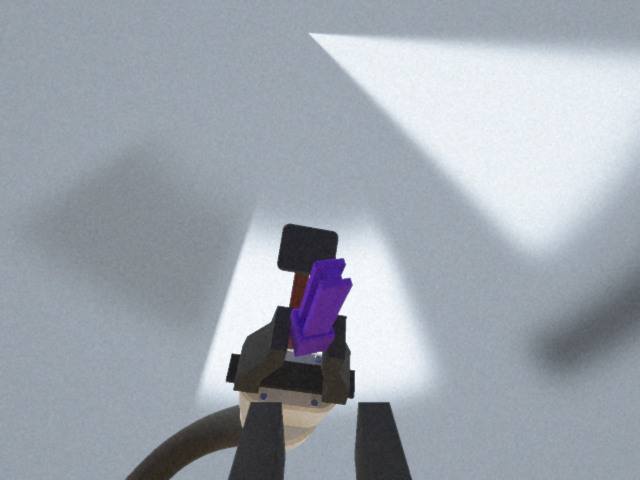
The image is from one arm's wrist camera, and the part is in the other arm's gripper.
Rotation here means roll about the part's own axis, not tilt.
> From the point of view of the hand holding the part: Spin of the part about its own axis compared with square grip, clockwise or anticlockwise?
Clockwise
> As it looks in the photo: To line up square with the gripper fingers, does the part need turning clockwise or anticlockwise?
Clockwise
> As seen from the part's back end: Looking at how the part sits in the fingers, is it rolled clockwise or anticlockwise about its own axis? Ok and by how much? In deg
Clockwise, 19 degrees
